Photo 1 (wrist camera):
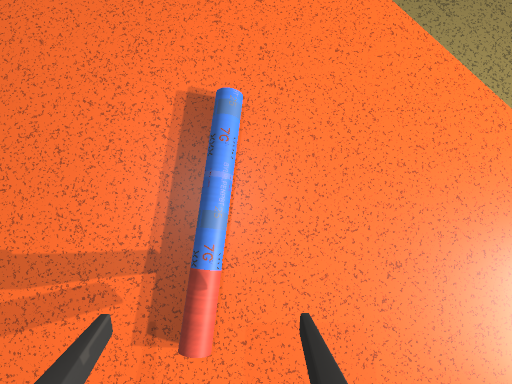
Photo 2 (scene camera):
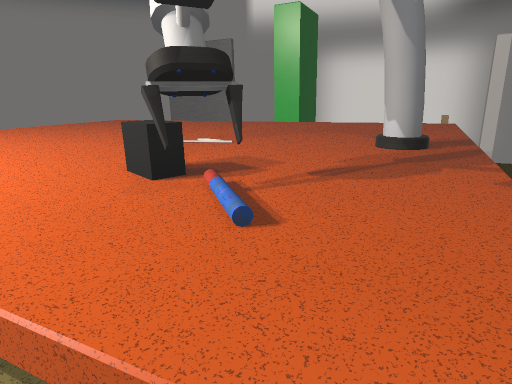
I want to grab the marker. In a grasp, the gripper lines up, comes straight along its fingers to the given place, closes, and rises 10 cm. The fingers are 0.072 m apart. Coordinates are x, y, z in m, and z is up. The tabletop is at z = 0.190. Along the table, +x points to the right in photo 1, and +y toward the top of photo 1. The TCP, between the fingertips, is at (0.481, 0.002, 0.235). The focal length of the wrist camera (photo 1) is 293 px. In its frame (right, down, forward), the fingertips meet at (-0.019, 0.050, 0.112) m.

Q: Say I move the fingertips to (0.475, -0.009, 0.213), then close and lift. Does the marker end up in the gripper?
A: No.

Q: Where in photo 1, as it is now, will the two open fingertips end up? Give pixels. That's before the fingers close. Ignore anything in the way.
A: (118, 339) and (278, 338)

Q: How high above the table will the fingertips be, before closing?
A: 0.023 m

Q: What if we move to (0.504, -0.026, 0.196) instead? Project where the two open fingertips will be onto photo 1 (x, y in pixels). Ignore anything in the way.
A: (190, 364) and (334, 362)

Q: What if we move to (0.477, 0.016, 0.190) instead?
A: (144, 276) and (277, 276)
